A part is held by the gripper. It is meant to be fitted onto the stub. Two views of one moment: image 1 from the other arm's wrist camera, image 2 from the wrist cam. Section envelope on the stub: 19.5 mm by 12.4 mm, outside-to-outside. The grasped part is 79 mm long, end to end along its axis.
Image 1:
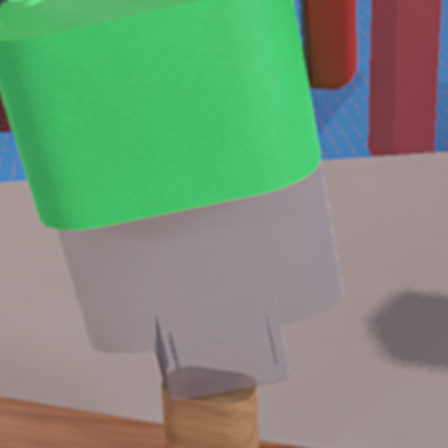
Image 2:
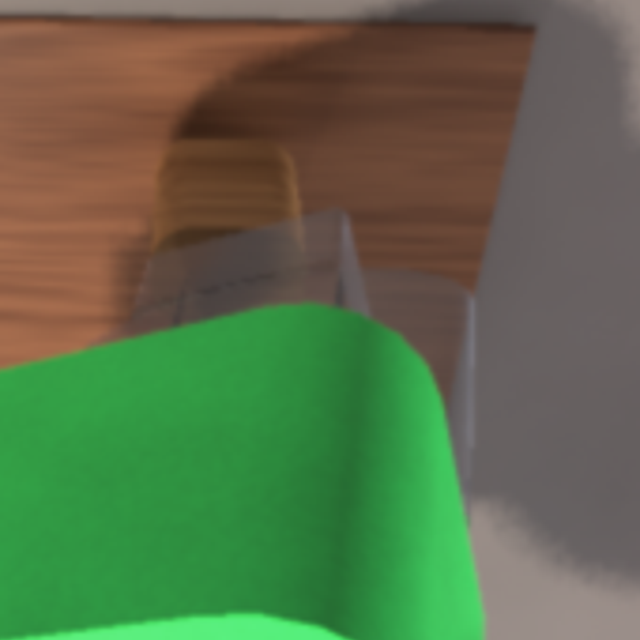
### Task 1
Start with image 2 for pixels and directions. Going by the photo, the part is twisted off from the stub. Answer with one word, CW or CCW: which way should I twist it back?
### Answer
CW
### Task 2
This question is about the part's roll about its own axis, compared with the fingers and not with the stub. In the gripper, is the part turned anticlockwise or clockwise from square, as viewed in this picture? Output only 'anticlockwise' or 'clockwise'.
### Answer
anticlockwise
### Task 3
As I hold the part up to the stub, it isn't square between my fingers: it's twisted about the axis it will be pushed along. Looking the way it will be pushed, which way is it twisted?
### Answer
Counterclockwise
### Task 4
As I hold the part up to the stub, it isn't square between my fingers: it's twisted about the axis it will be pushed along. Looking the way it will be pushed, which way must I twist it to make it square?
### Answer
Clockwise
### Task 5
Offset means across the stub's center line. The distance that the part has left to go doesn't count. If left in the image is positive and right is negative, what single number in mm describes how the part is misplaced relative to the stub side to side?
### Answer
-4.2 mm
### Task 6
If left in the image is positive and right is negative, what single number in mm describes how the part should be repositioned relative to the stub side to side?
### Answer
+4.2 mm
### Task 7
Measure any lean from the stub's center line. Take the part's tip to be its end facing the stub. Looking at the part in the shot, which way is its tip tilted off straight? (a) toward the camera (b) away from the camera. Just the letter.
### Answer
a
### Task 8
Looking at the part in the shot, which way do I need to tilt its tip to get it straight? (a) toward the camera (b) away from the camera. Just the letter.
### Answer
b
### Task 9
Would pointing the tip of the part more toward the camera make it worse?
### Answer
Yes
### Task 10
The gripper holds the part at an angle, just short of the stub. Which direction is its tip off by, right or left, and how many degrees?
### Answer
Right, 9 degrees
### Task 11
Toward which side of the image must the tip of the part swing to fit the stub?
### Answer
Left
